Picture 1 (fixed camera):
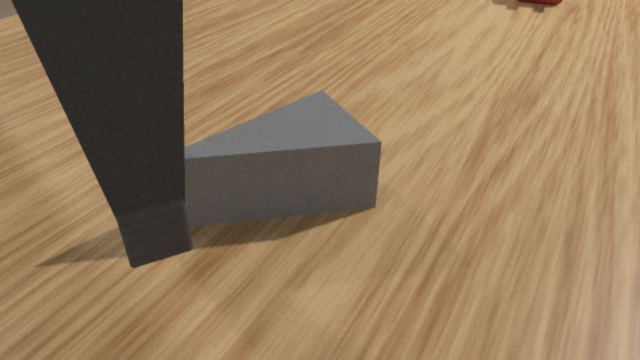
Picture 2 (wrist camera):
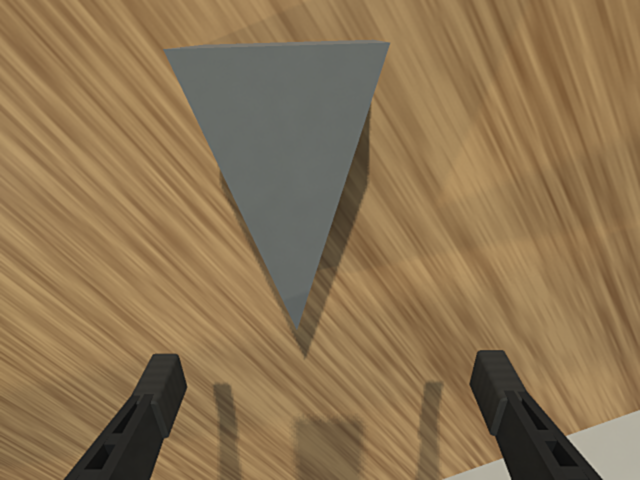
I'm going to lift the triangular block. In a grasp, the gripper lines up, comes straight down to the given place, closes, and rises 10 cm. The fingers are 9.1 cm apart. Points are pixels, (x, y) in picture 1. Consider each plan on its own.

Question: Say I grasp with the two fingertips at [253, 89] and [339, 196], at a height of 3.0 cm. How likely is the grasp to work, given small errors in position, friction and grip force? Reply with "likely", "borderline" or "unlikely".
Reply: likely

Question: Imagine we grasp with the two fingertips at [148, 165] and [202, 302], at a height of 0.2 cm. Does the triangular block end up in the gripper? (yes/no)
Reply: yes

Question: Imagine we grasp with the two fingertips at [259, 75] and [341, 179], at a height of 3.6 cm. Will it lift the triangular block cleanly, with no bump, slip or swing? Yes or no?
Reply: No

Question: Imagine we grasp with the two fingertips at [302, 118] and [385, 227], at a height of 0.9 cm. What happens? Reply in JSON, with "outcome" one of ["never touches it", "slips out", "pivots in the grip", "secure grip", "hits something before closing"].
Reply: {"outcome": "secure grip"}

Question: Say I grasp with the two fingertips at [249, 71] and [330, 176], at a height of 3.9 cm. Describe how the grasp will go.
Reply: The fingers miss it, and close on air.
